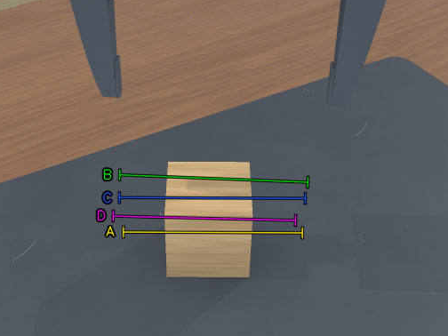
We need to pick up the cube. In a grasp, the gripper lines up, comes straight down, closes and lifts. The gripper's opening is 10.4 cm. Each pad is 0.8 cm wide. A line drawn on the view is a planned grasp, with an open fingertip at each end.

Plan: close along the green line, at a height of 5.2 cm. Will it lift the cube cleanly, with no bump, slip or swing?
No.
